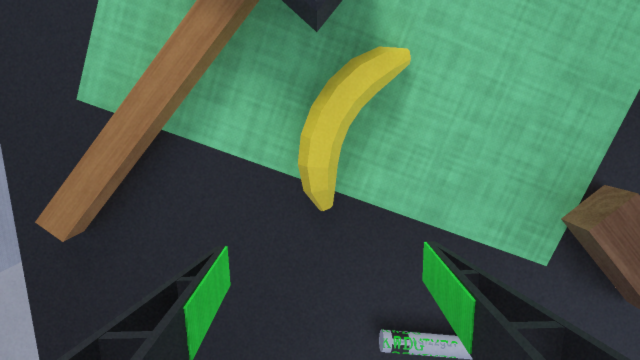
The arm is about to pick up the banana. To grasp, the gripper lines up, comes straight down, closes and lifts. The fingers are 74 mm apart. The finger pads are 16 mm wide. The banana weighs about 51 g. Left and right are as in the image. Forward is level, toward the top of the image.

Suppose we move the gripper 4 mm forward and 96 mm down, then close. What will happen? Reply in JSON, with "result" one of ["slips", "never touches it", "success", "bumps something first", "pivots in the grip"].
{"result": "never touches it"}

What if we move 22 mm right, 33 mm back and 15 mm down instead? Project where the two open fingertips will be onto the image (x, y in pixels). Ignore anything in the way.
[291, 318] and [457, 314]

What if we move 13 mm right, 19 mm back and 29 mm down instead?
[273, 275] and [428, 271]

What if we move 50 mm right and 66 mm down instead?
[346, 214] and [475, 211]

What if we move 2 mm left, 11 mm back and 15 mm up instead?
[212, 314] and [427, 309]

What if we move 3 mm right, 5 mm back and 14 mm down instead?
[244, 261] and [418, 257]

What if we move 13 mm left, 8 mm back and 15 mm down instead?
[209, 268] and [382, 264]
